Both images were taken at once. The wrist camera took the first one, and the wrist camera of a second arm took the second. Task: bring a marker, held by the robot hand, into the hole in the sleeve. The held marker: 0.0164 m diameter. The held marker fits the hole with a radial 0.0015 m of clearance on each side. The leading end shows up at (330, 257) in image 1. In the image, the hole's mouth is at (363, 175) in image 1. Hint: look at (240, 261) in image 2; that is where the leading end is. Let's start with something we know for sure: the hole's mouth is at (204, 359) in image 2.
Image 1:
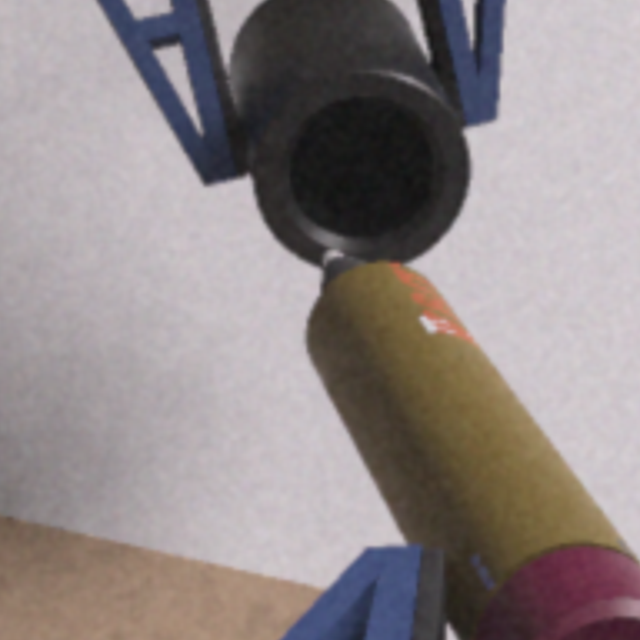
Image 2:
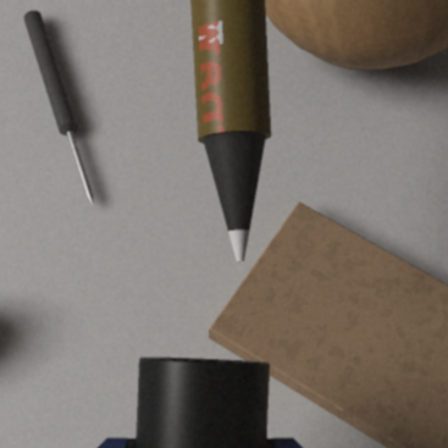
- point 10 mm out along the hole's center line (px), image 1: (373, 202)
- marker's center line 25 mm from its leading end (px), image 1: (373, 324)
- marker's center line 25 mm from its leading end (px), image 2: (235, 148)
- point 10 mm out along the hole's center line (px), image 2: (206, 315)
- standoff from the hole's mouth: 2.3 cm
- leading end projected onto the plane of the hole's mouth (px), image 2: (236, 361)
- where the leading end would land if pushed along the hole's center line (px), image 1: (311, 191)
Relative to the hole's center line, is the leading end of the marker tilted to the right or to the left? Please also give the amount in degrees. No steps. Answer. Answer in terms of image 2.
right, 5°
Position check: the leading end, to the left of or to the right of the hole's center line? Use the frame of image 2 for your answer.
right
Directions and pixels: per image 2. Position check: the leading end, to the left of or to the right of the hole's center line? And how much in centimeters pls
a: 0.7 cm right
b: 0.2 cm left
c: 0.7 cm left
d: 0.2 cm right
a
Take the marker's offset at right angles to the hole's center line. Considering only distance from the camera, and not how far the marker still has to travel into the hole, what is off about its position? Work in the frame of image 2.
It is too far from the camera
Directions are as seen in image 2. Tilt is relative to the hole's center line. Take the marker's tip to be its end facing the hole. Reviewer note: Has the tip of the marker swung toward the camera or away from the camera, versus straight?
The tip has swung 4° away from the camera.
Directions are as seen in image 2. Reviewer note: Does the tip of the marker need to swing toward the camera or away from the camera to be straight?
The tip needs to swing 4° toward the camera.
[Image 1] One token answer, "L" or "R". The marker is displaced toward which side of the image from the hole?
L
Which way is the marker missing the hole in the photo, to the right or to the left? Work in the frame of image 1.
It's missing it to the left.
